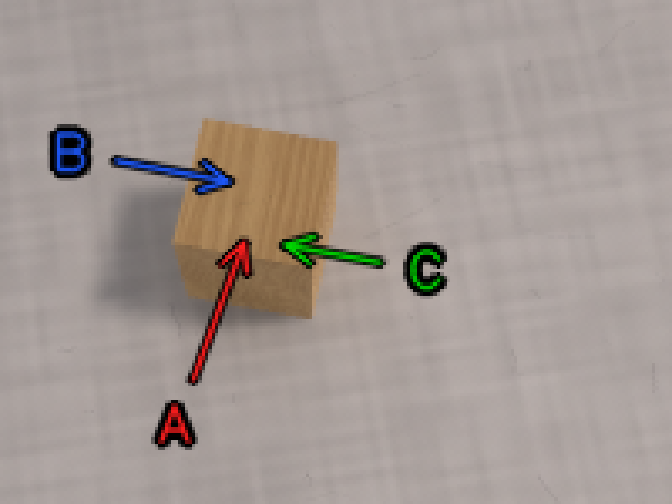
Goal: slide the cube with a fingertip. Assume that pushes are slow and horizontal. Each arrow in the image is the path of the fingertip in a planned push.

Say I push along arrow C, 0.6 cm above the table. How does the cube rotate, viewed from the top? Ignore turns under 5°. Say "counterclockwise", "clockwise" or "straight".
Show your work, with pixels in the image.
The push goes from (380, 262) to (286, 245).
In the image, it goes mostly left.
The center of mass is at (259, 222). Projected to the push's height, it's at (262, 242).
The push's line passes through the center of mass.
Pushing left, through the center of mass, slides it with almost no turn.
Answer: straight
